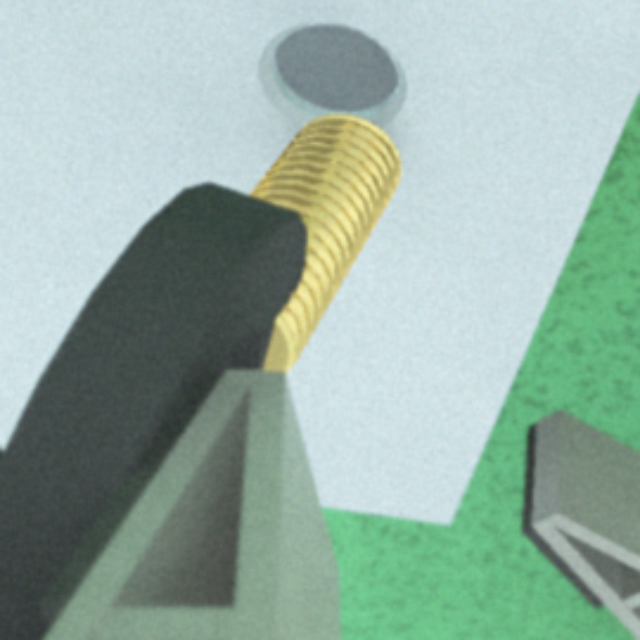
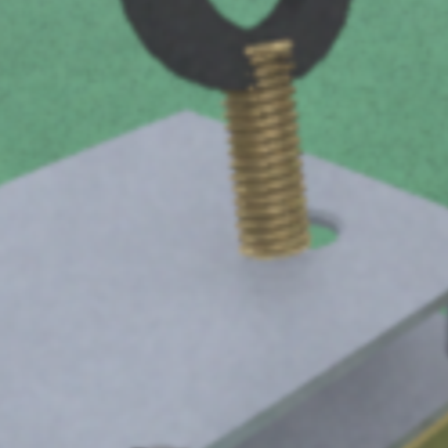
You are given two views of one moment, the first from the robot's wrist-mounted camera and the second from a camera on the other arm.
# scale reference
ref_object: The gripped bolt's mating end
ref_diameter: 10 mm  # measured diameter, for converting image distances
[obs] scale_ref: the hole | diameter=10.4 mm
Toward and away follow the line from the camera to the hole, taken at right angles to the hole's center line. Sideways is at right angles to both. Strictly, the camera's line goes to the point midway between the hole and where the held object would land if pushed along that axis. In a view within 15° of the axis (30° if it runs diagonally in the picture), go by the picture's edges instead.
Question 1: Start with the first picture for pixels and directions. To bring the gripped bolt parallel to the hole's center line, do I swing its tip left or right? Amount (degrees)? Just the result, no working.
11° left
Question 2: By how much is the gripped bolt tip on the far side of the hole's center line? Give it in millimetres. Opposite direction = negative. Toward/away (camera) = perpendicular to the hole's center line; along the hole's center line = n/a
7.3
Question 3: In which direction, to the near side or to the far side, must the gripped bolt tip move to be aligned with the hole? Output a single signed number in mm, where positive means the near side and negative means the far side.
7.3
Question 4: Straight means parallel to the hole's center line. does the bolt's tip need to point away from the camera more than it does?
no
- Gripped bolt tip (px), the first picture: (349, 159)
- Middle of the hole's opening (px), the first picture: (333, 81)
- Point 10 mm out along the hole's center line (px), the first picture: (311, 155)
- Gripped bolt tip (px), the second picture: (275, 248)
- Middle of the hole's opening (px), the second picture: (301, 228)
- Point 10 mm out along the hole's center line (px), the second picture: (296, 163)
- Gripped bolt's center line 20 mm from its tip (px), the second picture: (259, 98)
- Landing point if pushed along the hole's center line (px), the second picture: (276, 256)
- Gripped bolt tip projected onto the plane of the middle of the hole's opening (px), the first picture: (351, 151)
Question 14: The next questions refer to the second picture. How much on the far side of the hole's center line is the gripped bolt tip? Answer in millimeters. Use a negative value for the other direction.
-6.9
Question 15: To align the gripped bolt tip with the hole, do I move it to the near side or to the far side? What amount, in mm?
6.9 mm to the far side
